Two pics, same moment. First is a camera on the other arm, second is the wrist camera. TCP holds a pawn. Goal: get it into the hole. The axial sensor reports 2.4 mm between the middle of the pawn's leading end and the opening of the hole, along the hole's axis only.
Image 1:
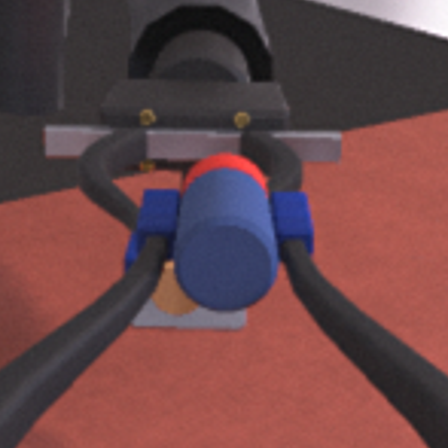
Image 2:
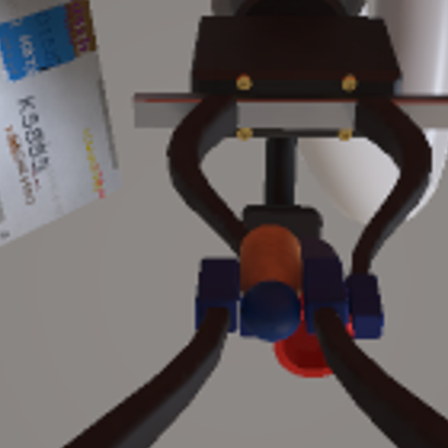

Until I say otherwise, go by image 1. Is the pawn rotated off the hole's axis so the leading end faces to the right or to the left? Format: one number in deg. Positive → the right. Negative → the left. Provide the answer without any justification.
0
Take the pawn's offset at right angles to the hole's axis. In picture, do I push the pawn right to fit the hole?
Yes
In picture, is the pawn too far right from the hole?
No
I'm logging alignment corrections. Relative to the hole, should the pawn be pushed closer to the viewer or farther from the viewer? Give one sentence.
It should be pushed closer to the viewer.
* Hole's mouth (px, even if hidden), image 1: (224, 194)
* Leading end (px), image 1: (177, 291)
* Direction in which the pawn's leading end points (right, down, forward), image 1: [0.01, 0.32, -0.95]
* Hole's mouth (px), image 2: (313, 344)
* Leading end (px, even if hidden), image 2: (270, 251)
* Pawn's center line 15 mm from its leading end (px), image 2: (271, 287)
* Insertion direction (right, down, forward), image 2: [0.01, -0.47, 0.88]
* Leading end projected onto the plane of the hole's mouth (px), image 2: (270, 246)
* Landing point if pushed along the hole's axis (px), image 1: (176, 295)
